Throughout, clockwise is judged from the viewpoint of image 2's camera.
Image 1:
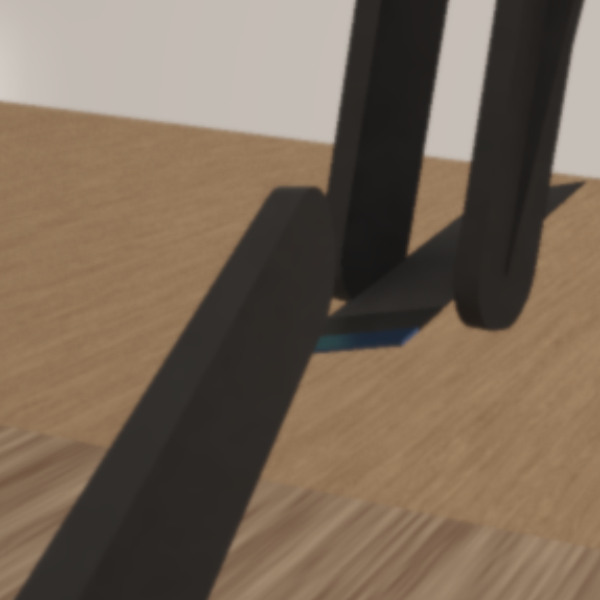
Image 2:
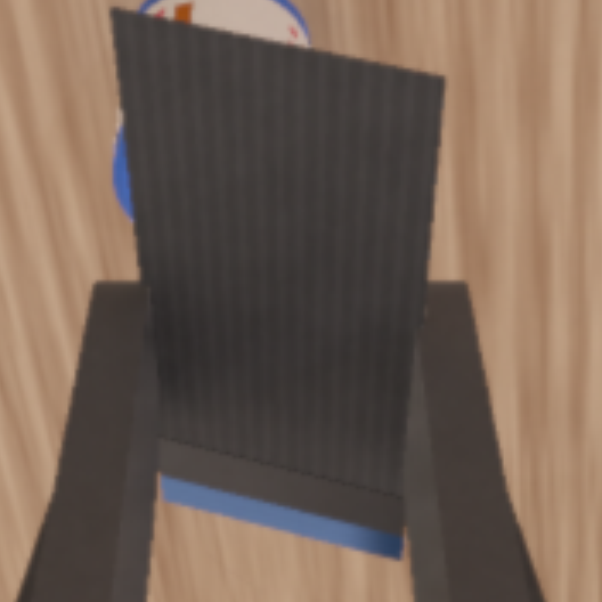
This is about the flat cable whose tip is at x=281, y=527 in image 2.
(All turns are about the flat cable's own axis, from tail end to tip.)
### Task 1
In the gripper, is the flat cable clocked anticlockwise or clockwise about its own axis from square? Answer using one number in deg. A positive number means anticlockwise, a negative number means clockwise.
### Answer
-16
